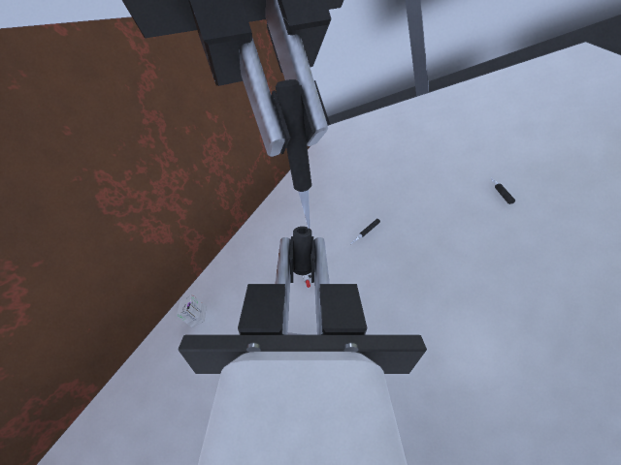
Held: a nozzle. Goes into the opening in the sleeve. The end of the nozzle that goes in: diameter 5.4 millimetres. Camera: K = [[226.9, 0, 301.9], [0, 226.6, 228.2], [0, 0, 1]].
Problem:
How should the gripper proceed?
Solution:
Swing the nozzle's back end 8° right and 7° away from the camera, pivoting on its leading end. Shift the nozzle 0.36 cm left and 0.11 cm toward the camera. Then push it straight in.
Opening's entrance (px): (302, 230)
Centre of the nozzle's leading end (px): (309, 227)
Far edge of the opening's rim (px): (302, 228)
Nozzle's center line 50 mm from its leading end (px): (294, 134)
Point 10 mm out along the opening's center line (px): (302, 215)
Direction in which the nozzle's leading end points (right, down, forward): [0.14, 0.76, 0.64]
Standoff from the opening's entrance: 0.16 cm
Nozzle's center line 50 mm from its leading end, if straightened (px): (310, 129)
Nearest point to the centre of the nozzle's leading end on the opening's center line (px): (302, 228)
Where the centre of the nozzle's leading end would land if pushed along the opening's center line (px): (309, 229)
